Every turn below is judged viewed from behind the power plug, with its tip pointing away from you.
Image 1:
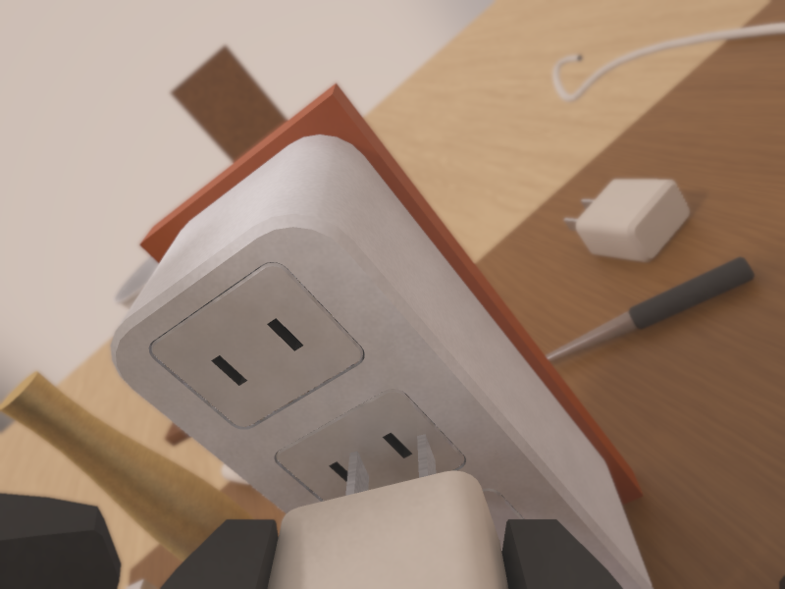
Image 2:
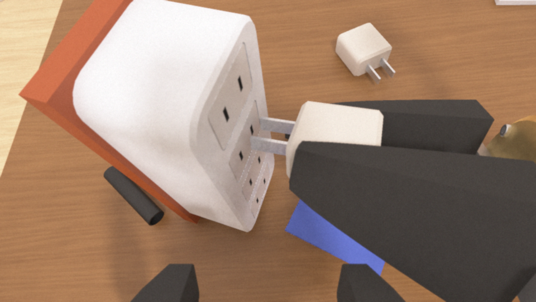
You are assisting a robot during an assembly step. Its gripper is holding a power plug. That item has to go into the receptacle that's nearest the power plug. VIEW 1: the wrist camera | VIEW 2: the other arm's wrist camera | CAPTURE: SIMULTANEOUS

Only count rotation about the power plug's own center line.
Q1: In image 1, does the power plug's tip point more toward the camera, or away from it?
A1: away

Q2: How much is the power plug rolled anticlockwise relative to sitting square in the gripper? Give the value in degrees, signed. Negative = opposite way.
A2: 18

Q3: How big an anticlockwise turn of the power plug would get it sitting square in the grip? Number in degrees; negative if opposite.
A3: -18
